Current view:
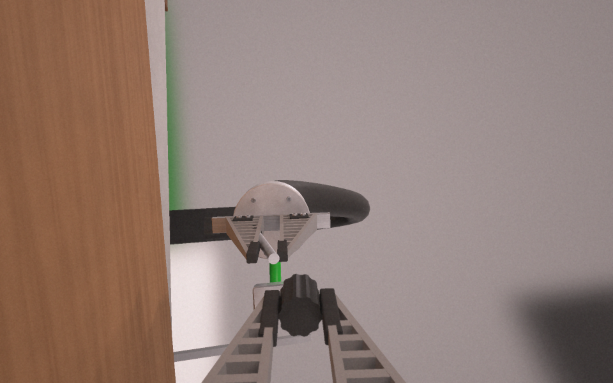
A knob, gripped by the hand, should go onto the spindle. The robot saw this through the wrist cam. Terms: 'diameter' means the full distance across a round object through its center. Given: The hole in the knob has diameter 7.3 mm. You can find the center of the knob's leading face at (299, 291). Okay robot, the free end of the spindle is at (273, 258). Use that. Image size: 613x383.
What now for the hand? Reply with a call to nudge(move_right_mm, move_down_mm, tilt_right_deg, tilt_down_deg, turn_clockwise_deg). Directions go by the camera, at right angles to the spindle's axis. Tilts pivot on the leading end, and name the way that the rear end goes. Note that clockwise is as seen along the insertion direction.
nudge(-1.2, 0.0, 16, -4, 0)
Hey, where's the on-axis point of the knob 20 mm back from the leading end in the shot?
(300, 314)
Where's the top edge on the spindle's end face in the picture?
(273, 253)
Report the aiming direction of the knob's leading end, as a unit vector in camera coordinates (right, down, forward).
[-0.03, -0.18, 0.98]
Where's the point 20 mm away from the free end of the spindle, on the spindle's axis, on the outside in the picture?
(281, 269)
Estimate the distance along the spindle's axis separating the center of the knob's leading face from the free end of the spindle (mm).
52.8 mm
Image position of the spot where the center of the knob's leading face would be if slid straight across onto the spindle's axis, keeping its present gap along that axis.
(297, 291)
